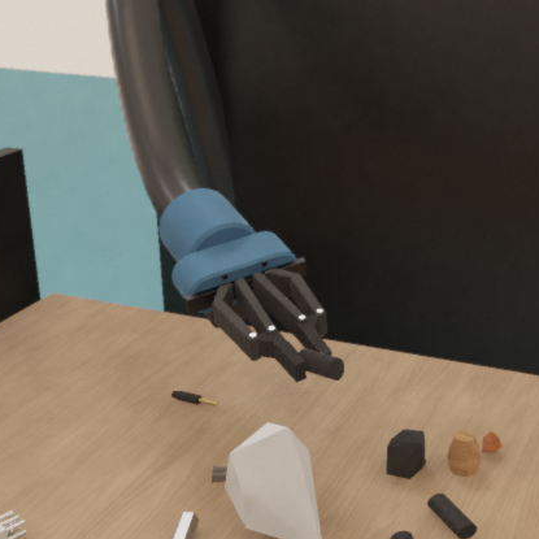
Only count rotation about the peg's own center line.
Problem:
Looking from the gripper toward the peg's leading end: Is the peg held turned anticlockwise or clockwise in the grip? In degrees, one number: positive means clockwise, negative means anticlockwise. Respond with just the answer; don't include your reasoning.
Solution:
-18

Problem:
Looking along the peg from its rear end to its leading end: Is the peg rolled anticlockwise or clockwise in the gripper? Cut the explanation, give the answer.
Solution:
anticlockwise

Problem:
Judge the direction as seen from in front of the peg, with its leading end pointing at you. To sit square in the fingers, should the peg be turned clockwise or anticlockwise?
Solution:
anticlockwise

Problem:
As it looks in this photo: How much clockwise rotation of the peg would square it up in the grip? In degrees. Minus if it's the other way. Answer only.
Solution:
-18
